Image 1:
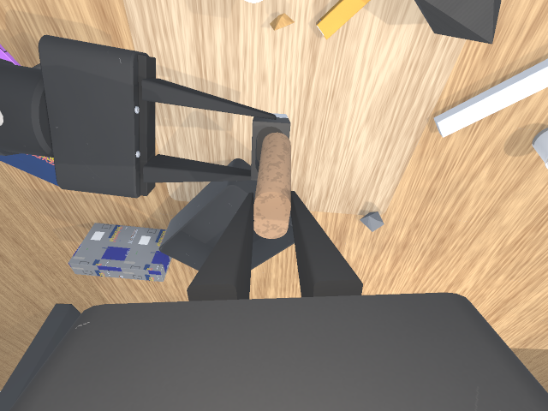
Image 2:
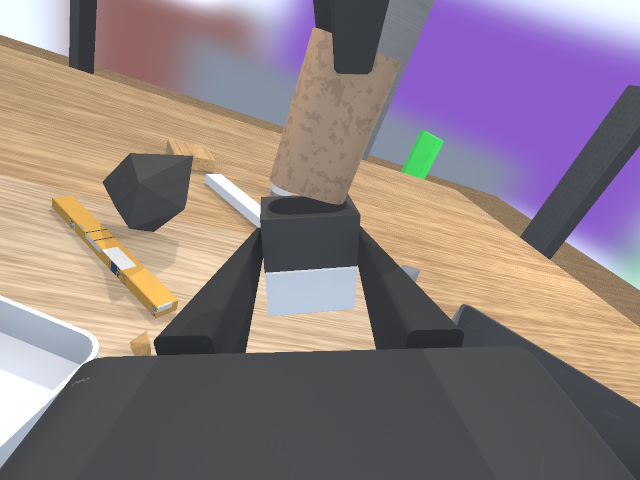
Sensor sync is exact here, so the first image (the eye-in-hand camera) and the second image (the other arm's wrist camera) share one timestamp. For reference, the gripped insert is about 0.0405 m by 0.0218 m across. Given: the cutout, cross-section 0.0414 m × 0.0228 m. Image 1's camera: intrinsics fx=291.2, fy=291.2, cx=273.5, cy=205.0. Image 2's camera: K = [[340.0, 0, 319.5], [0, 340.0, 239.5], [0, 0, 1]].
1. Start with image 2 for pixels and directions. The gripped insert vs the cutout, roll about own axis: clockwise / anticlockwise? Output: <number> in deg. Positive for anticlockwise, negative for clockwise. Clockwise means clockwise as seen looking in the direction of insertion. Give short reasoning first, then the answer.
Across its tip, its midline runs from [269, 178] to [343, 199]
Matched to the cutout, that would run from [269, 178] to [343, 199]
So it's rolled about 0°
Answer: 0
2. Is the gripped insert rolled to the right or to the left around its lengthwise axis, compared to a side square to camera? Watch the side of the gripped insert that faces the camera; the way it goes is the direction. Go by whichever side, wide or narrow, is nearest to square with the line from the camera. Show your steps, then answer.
Across its tip, its midline runs from [269, 178] to [343, 199]
Square to the camera, that would run from [270, 176] to [344, 202]
So it's rolled about 12° to the right
Answer: right
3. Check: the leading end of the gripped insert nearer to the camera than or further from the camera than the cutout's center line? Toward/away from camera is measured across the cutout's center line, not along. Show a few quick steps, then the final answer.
Image 2: tip at [307, 189], cutout at [308, 204]
Image 1: tip at [275, 155], cutout at [269, 152]
Let g be the gap along the axis, d the offset away from image 2's camera, and s the offset to the right in image 2
s ≈ 0.0 mm
In image 2 it looks 7.9 mm out along the axis: 0.93 g + 0.38 d = 7.9
In image 1 it looks 4.5 mm across the axis (right is positive): 0.98 d - 0.19 s = 4.5
Solving: g = 6.6 mm, d = 4.6 mm
Answer: further
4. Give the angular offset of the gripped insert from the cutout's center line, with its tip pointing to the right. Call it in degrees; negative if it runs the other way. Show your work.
Tip at [307, 189]
50 mm back along its center line: [342, 89]
If it were straight, that would be at [306, 82]
The difference has a component of 36.2 px to the right
At about 2.23 px/mm, that's 36.2 / 2.23 = 16.2 mm
Its back end leans asin(16.2 / 50) = 19° that way, so its tip points to the left
Answer: -19
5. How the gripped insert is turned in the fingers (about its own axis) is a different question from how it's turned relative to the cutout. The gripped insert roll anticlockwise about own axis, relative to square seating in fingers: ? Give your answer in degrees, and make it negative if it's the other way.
-5
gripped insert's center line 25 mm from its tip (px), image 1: [274, 174]
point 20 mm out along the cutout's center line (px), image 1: [270, 159]
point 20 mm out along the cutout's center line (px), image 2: [307, 166]
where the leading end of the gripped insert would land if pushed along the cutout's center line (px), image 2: [307, 201]
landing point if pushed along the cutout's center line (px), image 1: [275, 153]
